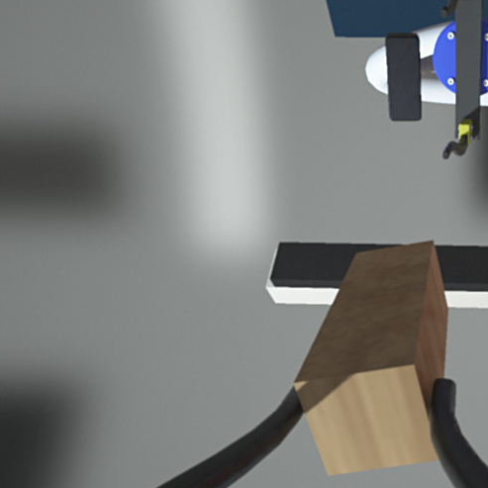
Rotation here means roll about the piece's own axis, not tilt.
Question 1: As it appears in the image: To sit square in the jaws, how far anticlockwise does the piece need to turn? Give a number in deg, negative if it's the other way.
-10.4
